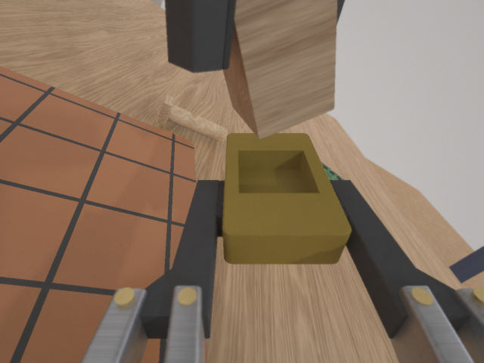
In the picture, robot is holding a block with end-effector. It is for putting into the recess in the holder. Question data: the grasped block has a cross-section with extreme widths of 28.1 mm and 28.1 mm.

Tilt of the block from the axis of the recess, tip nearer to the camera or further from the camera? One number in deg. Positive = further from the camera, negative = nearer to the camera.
+7
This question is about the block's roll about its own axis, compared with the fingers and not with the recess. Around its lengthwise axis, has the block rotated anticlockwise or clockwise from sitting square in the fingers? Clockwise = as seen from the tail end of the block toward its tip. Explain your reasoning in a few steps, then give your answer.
Across its tip, its midline runs from (246, 122) to (310, 96)
Square in the fingers, that would run from (257, 128) to (298, 92)
So it's rolled about 28° clockwise
Answer: Clockwise
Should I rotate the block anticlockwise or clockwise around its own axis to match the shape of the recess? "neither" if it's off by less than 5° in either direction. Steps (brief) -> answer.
Across its tip, its midline runs from (246, 122) to (310, 96)
Matched to the recess, that would run from (244, 117) to (315, 101)
So it's rolled about 19° anticlockwise
Answer: Clockwise
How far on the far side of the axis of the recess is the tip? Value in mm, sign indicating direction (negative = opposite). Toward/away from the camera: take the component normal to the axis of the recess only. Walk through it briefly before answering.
Tip at (278, 109), recess at (274, 169)
Gap along the axis ≈ 23.2 mm
Pushed straight in, it lands at (273, 160)
Its miss has a component of 8.6 px further from the camera
Scale that way ≈ 1.34 px/mm
Offset = 8.6 / 1.34 = 6.4 mm
Answer: +6.4
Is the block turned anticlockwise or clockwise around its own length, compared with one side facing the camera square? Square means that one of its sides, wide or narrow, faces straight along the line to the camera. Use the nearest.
Anticlockwise
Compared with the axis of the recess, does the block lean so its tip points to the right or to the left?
Right
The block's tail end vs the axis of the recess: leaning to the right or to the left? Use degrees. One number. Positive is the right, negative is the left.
-12
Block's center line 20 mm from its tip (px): (271, 54)
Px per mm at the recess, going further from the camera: 1.4
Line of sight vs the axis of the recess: 55°
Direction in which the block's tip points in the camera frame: [0.23, 0.70, 0.68]
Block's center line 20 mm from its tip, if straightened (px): (285, 51)
